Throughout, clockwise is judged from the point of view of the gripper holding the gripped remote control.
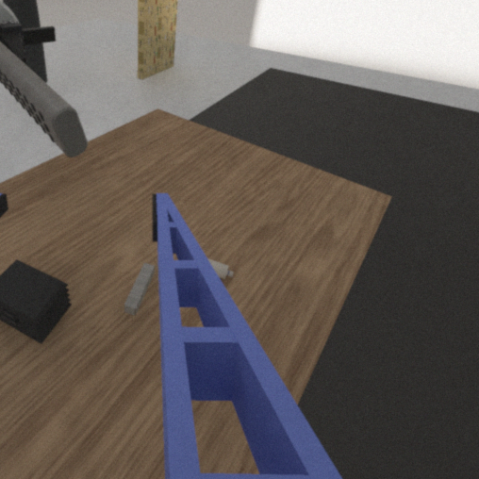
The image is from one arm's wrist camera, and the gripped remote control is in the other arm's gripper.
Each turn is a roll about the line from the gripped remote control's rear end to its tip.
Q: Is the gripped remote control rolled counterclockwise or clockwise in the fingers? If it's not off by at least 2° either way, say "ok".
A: clockwise

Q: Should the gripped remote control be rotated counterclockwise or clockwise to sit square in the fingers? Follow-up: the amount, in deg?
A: counterclockwise, 16°
